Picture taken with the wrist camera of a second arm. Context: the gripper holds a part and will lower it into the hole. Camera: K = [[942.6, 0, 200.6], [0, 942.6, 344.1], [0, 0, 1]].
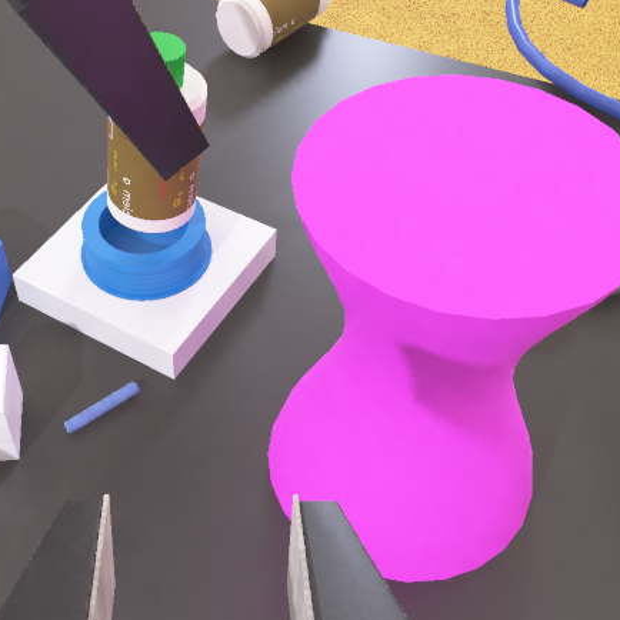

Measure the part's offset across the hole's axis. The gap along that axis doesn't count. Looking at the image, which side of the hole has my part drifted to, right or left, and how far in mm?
Right, 3 mm

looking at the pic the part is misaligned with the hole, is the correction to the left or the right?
to the left

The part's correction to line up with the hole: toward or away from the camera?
Away

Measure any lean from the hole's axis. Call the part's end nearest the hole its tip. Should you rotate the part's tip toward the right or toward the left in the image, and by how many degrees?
Toward the right, 6°

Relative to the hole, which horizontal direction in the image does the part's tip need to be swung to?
Right
